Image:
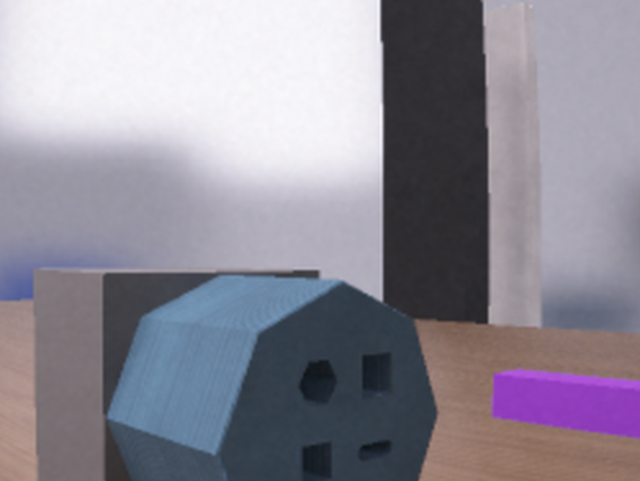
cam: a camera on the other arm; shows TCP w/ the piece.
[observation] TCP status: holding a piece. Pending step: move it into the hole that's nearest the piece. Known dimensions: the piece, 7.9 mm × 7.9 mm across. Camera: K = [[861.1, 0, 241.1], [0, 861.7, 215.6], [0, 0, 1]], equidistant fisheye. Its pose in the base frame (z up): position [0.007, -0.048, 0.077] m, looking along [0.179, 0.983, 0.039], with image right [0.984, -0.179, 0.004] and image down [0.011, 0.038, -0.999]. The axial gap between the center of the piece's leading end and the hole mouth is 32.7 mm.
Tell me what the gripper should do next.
It's lined up and straight, so slide it straight in.
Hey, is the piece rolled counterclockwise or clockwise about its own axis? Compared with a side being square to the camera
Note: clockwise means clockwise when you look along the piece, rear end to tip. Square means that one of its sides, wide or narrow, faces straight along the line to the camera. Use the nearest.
counterclockwise
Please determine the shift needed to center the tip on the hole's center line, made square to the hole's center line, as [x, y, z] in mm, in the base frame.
[0.0, 0.0, 0.1]
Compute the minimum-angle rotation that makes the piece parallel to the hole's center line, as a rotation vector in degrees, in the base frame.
[0, 0, 0]
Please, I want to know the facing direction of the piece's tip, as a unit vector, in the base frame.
[-0.46, 0.89, 0.00]
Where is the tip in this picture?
(504, 392)
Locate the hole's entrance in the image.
(377, 375)
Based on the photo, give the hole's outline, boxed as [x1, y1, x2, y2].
[362, 352, 391, 398]
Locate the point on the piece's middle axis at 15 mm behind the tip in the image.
(573, 401)
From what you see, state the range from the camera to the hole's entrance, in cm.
18.2 cm
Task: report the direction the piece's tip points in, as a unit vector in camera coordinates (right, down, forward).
[-0.61, 0.03, 0.79]
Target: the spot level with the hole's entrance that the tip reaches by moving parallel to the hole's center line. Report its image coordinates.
(377, 375)
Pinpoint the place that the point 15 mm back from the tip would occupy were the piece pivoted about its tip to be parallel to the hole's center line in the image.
(573, 401)
